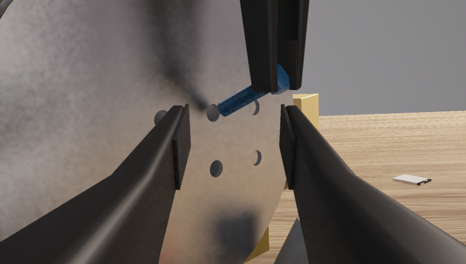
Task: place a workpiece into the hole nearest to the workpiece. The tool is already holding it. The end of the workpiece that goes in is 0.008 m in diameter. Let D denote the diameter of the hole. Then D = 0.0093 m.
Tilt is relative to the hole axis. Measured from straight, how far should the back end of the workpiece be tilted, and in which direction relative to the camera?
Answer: 6°, toward the camera
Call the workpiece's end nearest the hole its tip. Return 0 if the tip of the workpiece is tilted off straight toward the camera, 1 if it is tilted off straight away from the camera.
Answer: 0
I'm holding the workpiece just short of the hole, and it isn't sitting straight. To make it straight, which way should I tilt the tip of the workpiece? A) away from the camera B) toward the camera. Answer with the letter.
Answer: A
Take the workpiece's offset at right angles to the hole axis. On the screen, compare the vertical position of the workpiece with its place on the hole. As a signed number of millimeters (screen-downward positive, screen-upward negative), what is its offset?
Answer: -1.9 mm
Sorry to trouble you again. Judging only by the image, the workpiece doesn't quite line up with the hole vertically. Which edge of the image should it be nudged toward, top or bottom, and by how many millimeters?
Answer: Bottom, 1.9 mm
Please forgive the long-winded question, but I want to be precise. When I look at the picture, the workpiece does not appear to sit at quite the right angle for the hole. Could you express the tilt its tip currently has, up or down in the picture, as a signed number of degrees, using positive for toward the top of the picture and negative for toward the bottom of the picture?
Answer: -26°
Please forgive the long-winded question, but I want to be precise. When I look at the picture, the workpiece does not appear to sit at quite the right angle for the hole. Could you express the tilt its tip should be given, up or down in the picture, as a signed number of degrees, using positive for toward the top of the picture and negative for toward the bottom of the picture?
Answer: +26°
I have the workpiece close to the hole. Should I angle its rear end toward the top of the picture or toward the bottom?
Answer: Bottom
